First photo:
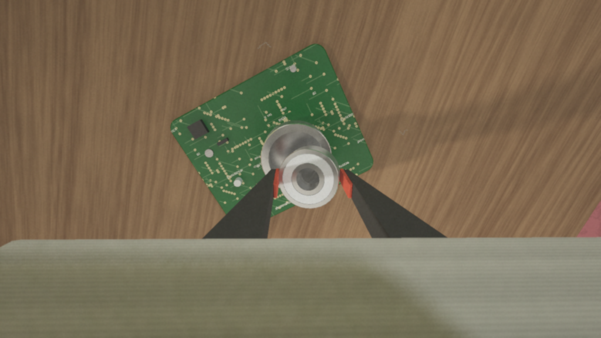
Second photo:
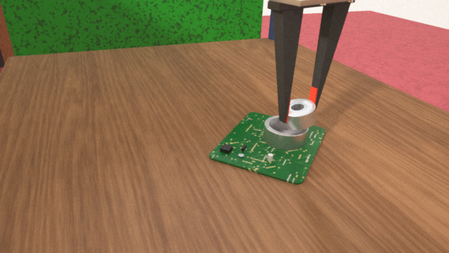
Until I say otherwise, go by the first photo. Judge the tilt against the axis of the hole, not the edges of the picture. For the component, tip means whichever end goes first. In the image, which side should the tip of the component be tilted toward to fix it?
Left
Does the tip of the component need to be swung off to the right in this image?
No.
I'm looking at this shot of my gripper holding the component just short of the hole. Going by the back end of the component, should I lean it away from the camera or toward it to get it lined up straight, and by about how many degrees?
Away from the camera, 7°
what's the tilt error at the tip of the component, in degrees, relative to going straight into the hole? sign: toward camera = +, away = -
-7°
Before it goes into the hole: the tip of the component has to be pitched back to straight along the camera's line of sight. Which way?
Toward the lens
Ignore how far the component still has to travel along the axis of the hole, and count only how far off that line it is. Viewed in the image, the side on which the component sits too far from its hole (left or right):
Right
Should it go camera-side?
Yes.
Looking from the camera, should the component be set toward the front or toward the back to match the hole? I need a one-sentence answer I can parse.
It should be set toward the front.
